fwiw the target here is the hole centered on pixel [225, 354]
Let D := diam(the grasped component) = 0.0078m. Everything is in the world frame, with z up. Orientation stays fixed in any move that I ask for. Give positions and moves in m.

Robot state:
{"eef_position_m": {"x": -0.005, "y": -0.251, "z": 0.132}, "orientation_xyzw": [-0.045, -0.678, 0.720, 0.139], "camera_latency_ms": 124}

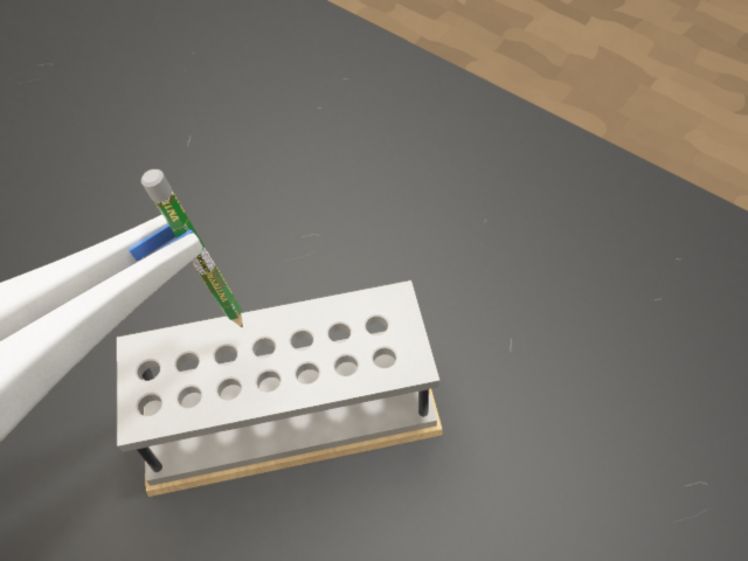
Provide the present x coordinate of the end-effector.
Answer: -0.005
